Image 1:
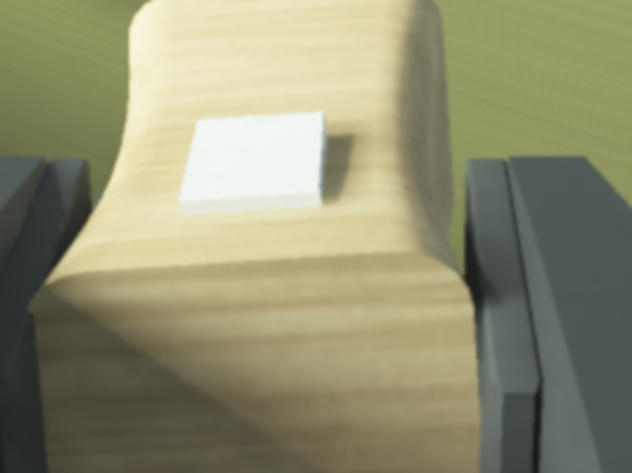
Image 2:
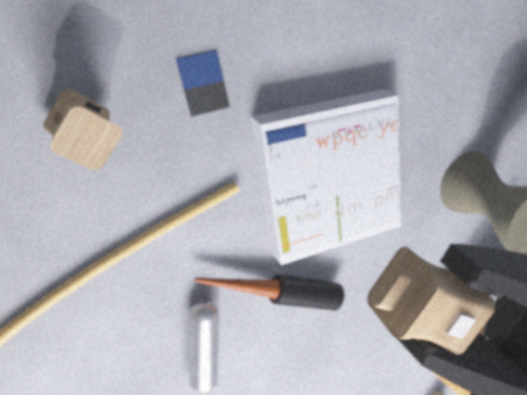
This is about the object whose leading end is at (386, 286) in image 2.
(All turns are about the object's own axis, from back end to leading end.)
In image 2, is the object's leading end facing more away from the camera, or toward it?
toward
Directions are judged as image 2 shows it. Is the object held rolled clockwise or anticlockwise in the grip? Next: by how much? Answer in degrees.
4° clockwise
